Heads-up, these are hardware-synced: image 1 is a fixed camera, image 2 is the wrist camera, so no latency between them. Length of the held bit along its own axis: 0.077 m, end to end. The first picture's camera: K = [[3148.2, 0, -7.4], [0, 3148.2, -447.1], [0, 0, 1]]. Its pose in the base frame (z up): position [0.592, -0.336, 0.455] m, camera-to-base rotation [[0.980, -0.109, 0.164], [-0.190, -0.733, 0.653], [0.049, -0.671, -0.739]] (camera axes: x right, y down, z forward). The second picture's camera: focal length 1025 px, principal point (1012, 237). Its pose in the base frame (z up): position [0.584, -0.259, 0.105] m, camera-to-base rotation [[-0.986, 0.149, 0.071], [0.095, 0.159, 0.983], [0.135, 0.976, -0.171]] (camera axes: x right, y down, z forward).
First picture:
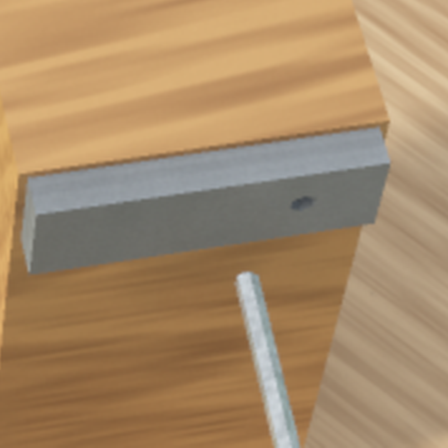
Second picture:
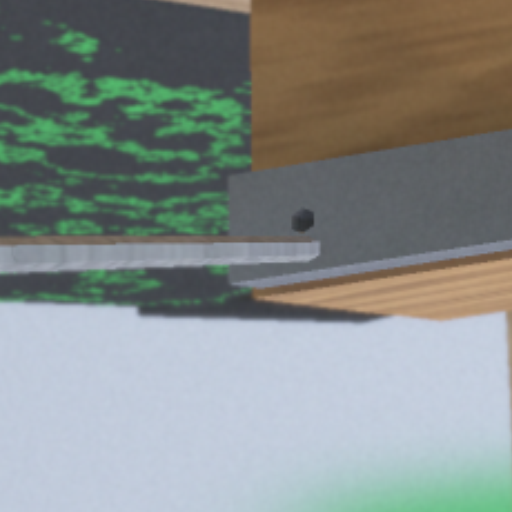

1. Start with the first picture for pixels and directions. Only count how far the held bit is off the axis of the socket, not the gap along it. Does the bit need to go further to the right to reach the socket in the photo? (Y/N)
Y
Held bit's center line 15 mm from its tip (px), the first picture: (267, 367)
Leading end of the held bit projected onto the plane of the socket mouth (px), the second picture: (386, 263)
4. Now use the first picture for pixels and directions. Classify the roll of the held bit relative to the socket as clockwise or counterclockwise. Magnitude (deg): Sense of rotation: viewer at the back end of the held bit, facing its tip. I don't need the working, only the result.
7° clockwise
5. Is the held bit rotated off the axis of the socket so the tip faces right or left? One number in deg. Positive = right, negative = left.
1
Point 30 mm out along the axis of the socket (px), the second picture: (109, 176)
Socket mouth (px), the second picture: (302, 220)
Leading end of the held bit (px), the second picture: (309, 248)
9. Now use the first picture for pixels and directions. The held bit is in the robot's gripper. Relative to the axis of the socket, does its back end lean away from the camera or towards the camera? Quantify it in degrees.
11° towards
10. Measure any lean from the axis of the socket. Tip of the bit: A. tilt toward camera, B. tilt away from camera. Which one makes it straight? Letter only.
A
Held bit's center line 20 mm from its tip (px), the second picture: (188, 251)
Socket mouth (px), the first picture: (303, 203)
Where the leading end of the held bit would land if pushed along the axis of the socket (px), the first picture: (221, 185)
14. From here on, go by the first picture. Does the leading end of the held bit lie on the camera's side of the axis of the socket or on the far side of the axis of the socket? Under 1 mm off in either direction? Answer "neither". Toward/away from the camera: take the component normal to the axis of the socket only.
Camera's side
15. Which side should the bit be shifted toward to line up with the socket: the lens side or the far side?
the far side
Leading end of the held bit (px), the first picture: (246, 278)
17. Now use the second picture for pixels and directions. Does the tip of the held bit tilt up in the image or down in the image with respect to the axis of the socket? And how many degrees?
8° up
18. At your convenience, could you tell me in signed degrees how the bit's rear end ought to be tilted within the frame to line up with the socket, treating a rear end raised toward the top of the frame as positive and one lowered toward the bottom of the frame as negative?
+8°
